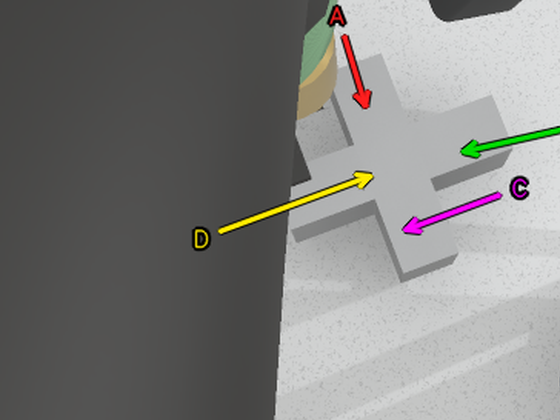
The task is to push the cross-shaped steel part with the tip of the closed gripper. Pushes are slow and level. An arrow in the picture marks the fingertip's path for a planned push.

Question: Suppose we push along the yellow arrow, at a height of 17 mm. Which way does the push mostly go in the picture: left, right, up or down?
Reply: right

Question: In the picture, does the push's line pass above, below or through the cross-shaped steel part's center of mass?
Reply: Through it

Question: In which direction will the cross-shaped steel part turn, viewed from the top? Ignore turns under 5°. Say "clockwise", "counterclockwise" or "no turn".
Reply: no turn
